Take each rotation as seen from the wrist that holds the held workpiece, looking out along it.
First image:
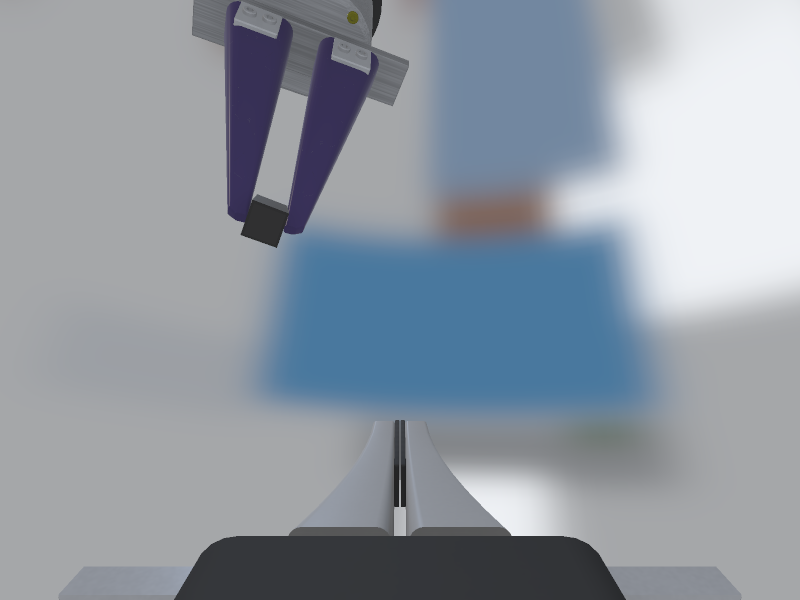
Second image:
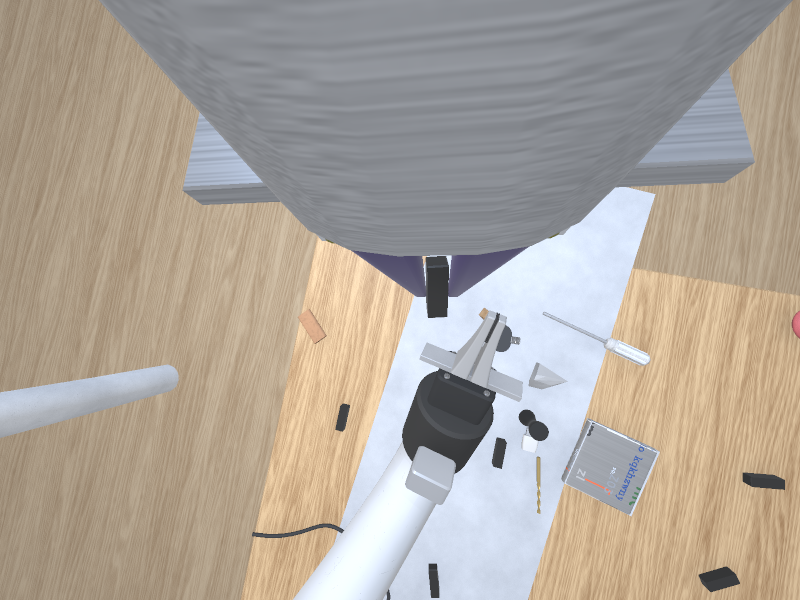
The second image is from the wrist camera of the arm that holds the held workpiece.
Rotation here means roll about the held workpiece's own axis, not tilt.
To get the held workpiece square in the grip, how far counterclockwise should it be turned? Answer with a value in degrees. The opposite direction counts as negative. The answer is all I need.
-6

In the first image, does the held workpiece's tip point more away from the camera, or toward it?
Toward

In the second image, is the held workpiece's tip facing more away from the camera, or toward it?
Away
